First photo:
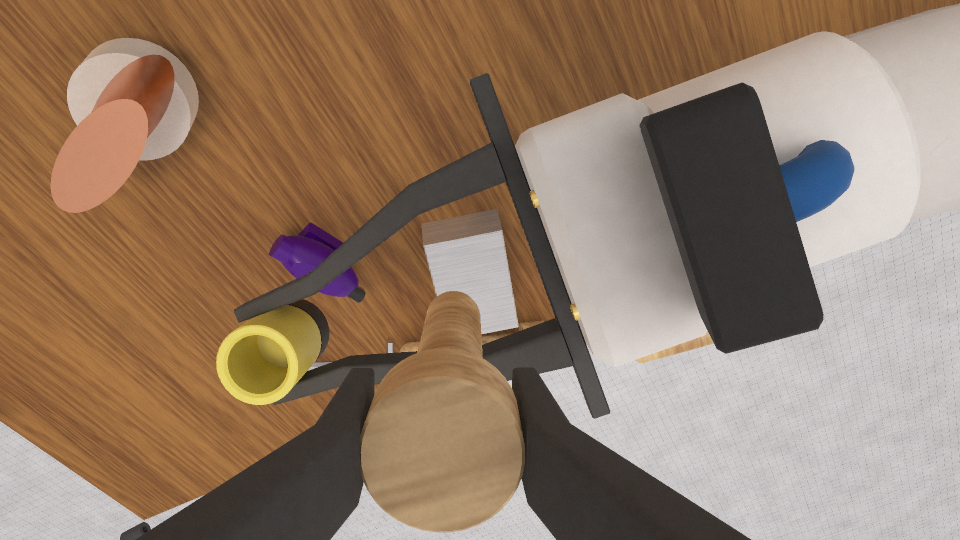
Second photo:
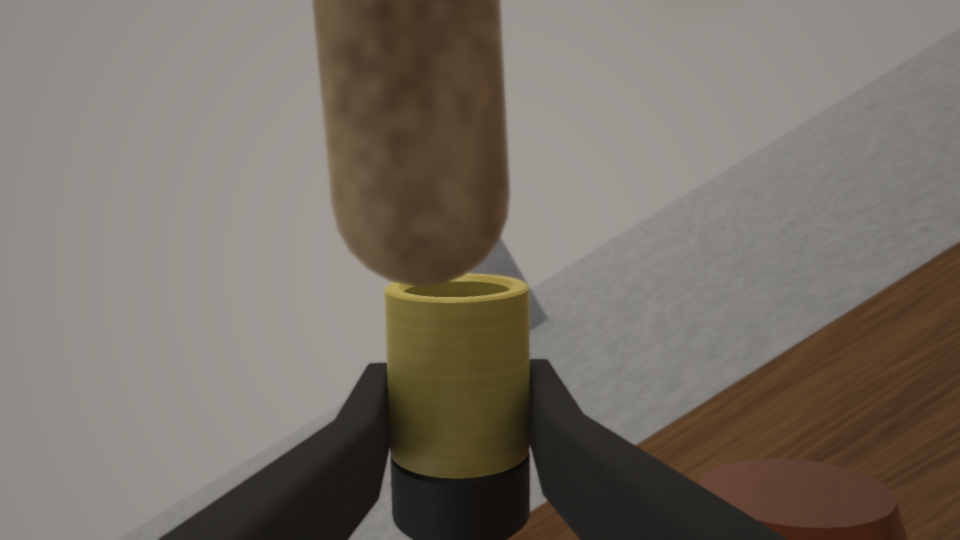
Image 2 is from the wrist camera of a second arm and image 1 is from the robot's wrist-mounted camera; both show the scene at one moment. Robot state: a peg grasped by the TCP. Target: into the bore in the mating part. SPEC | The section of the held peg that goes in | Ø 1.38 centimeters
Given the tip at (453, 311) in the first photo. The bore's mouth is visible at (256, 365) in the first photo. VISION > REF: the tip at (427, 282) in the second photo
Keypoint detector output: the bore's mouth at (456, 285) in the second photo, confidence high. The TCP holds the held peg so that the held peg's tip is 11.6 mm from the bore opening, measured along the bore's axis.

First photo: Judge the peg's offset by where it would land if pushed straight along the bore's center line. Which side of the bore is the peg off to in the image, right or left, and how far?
Right, 57.5 mm
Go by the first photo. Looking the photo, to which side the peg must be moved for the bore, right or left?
Left
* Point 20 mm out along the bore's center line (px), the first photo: (231, 387)
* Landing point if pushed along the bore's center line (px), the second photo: (430, 421)
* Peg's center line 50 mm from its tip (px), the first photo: (448, 374)
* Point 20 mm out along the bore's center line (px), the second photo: (454, 163)
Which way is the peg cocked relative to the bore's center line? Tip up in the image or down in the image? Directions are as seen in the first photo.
Up
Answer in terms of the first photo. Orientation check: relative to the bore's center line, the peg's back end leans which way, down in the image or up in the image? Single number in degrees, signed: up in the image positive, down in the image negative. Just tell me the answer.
-2
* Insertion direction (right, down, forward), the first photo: [0.04, -0.15, 0.99]
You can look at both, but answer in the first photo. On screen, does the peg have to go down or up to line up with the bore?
Down
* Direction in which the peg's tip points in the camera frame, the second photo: [0.06, 0.98, 0.18]
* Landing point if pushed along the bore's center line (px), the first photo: (456, 302)
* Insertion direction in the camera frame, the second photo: [0.02, 0.99, 0.15]
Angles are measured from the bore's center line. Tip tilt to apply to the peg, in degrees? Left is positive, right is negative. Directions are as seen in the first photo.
-2°
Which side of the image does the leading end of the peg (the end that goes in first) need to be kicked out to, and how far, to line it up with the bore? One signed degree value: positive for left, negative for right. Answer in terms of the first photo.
-2°
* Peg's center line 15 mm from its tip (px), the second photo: (413, 89)
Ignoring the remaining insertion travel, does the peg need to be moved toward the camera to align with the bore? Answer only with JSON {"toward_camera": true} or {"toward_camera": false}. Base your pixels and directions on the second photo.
{"toward_camera": false}
